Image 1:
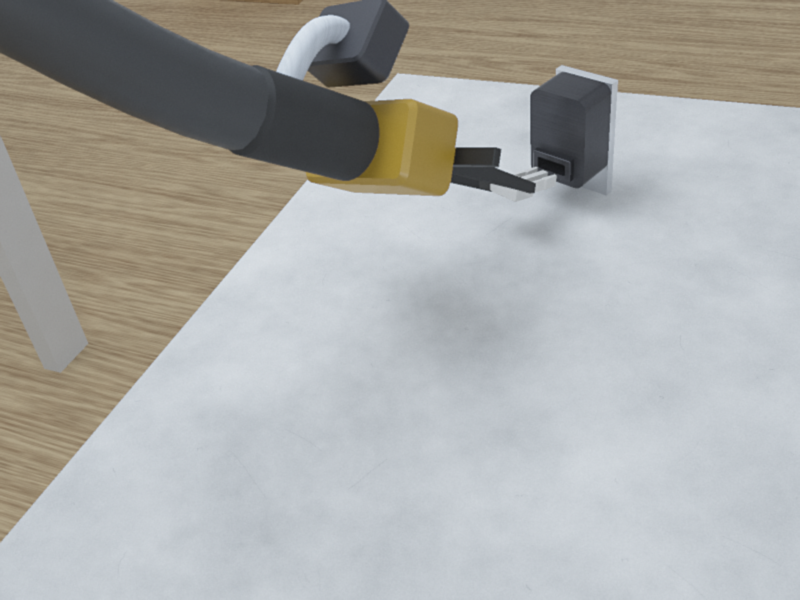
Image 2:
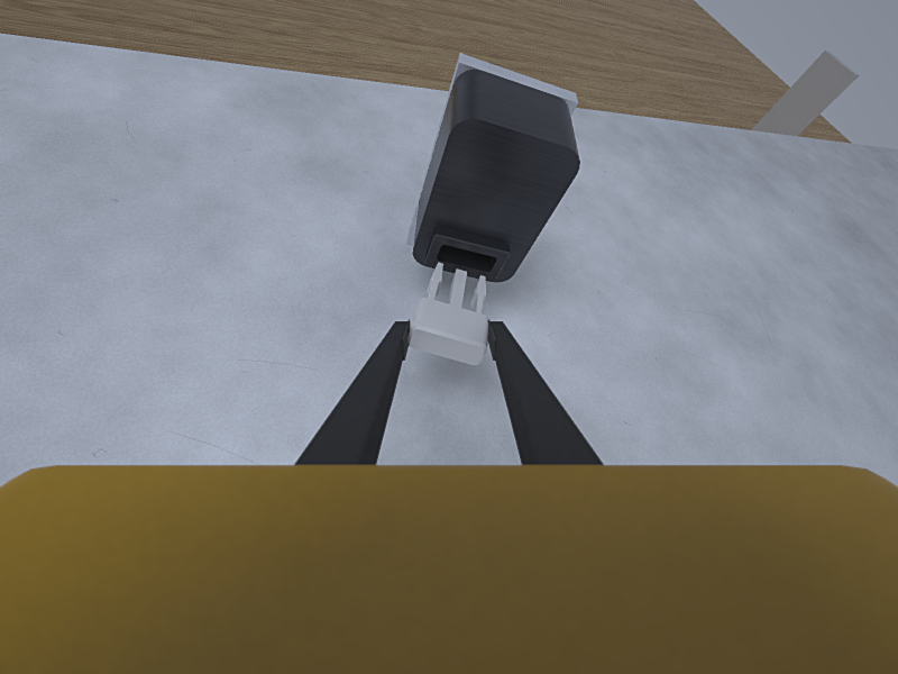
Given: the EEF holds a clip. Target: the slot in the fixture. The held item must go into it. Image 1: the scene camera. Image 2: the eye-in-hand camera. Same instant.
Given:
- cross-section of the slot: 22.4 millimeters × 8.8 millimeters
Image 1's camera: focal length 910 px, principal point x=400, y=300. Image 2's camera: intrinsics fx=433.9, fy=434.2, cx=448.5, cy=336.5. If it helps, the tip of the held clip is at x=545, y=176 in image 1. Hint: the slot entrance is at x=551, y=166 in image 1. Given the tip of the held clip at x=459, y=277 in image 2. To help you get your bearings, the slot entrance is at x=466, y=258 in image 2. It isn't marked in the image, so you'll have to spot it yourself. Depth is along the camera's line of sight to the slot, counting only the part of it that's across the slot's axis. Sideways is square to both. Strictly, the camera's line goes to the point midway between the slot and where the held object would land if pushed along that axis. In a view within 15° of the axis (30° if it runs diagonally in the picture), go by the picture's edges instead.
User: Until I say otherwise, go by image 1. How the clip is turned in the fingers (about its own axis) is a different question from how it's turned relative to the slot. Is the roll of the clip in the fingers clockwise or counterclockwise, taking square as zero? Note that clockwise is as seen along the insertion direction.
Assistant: Clockwise
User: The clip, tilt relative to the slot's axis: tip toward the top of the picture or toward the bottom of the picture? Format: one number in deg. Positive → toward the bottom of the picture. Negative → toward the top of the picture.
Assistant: 14.2
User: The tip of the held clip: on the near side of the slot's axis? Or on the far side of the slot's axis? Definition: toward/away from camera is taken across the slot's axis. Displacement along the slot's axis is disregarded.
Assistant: Far side
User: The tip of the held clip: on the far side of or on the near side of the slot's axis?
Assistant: Far side
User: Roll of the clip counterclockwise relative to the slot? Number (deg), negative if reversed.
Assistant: 2.0
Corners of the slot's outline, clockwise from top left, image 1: x=537, y=156, x=565, y=165, x=565, y=176, x=537, y=167
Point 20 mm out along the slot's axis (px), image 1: x=533, y=179
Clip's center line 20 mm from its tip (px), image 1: x=524, y=182
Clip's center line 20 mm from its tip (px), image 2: x=453, y=309
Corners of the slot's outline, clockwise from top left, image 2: x=441, y=243, x=498, y=257, x=489, y=272, x=435, y=259
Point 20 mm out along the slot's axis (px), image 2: x=465, y=299
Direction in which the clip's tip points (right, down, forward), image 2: [0.12, -0.66, 0.74]
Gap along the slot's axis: 5.2 mm
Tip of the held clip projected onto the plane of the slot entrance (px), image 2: x=459, y=267
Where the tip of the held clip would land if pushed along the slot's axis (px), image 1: x=549, y=173
